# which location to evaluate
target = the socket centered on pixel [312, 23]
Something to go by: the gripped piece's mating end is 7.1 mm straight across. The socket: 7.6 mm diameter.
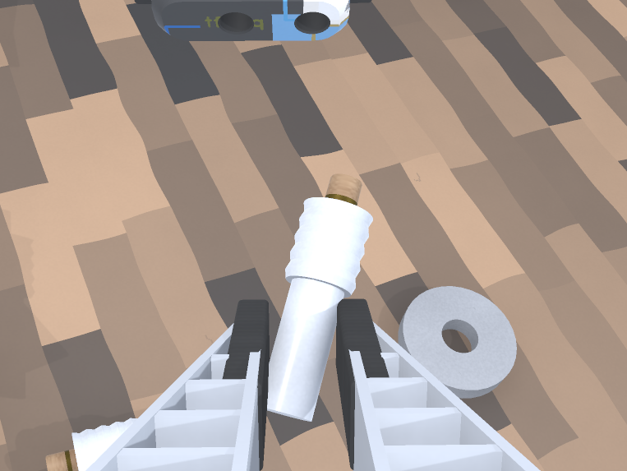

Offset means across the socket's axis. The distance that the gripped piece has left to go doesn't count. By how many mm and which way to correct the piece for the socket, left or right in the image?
7 mm left
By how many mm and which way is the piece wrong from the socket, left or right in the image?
7 mm right
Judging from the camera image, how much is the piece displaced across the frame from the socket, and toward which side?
7 mm toward the right
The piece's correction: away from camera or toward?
Toward the camera.
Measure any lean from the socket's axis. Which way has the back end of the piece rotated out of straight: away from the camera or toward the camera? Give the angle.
Away from the camera, 3°
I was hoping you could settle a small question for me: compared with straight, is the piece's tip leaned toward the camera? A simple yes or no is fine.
Yes
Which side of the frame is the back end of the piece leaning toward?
Left
